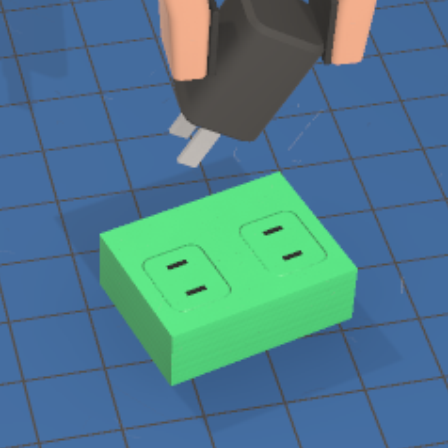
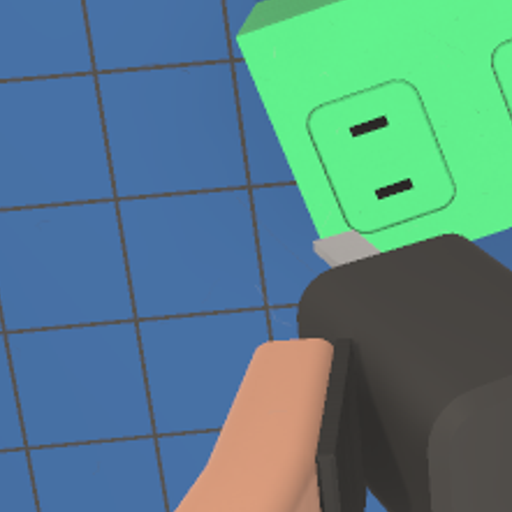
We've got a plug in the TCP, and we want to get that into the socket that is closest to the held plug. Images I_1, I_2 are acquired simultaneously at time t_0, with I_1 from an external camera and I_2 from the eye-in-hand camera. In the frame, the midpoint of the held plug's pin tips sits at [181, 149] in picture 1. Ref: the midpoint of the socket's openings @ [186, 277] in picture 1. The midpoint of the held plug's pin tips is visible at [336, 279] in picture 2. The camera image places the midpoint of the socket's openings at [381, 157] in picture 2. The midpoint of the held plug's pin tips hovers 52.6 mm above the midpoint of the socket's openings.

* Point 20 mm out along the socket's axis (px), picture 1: [188, 231]
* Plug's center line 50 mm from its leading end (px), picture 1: [272, 28]
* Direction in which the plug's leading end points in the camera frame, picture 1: [-0.52, 0.63, 0.58]
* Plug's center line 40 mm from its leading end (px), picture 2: [473, 404]
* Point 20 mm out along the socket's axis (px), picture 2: [372, 202]
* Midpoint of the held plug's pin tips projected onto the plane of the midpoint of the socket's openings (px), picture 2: [367, 148]
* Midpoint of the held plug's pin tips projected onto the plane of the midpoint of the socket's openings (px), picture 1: [177, 274]
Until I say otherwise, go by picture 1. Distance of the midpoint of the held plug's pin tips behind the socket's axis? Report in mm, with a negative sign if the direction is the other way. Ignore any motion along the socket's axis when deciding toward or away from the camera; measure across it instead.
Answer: 1.4
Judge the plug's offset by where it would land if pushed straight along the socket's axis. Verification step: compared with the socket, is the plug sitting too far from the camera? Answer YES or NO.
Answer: YES
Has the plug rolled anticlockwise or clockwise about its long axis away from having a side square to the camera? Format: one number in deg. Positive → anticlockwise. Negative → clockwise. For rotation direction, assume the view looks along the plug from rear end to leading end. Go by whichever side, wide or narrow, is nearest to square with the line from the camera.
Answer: 34
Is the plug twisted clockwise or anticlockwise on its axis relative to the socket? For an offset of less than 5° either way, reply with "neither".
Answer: Clockwise
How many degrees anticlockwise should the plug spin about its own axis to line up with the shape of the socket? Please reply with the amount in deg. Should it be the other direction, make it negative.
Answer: 17
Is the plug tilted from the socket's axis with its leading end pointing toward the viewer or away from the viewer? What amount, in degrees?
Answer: Toward, 6°
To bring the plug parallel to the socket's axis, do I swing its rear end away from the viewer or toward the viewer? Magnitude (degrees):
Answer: Toward, 6°
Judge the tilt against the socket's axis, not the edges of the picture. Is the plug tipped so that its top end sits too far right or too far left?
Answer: right
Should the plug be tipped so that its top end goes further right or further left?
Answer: left
